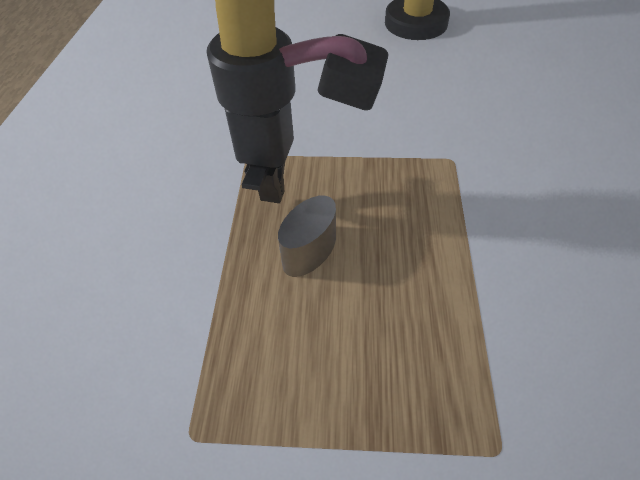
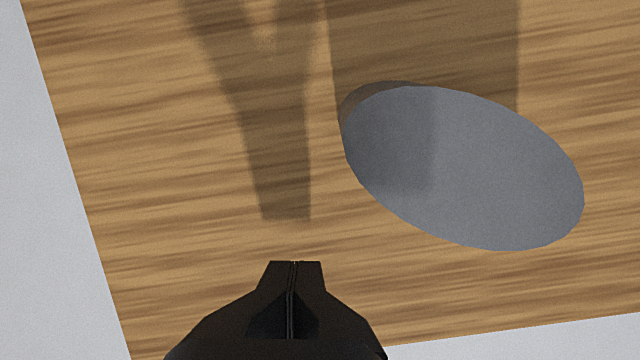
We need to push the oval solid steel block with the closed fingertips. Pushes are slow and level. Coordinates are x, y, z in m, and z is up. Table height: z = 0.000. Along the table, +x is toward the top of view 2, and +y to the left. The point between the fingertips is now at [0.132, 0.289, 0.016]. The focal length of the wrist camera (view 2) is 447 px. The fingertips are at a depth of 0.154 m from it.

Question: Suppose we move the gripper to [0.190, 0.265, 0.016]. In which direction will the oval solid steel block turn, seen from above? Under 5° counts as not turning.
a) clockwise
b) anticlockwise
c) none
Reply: a
